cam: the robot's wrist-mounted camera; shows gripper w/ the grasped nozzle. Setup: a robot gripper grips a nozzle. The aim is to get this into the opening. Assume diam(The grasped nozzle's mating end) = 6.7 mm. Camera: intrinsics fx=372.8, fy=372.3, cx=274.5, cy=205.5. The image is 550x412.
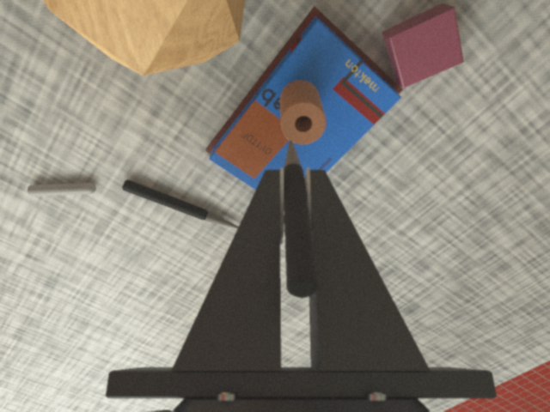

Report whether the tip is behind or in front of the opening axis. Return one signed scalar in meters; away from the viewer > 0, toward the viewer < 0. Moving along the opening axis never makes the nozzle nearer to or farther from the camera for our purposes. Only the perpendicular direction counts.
0.0002
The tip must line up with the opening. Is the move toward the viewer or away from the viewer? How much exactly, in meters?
toward, 0.0002 m
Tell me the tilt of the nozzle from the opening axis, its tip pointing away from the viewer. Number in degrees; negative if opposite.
0
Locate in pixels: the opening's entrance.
(303, 124)
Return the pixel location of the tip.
(290, 142)
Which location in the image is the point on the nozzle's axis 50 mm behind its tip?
(297, 221)
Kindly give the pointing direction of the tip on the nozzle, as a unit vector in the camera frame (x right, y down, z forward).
[0.00, -0.57, 0.82]
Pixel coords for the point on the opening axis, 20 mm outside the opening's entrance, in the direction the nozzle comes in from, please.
(306, 145)
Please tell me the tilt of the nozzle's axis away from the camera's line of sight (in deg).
25 degrees
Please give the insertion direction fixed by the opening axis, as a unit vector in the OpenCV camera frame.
[0.00, -0.57, 0.82]
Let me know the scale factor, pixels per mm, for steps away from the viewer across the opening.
2.3
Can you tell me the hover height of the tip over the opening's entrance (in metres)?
0.0150 m
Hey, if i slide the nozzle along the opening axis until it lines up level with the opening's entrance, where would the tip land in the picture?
(289, 126)
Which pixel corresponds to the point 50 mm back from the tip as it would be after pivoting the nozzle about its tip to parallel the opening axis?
(297, 221)
